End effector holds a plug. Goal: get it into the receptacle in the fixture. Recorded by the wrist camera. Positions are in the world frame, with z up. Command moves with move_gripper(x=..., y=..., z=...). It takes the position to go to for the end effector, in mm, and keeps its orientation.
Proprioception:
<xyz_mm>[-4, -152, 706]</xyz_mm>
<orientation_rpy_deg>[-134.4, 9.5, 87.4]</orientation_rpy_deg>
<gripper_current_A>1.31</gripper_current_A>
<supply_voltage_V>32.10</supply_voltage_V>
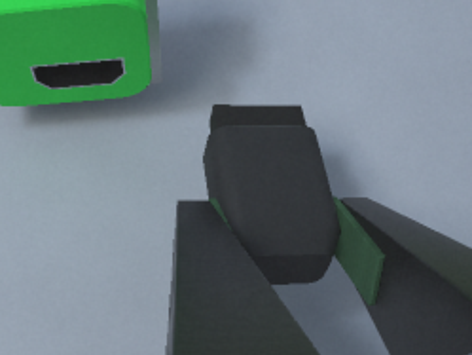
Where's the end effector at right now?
[-4, -152, 706]
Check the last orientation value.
[-134.4, 9.5, 87.4]
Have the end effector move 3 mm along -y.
move_gripper(x=-4, y=-155, z=706)
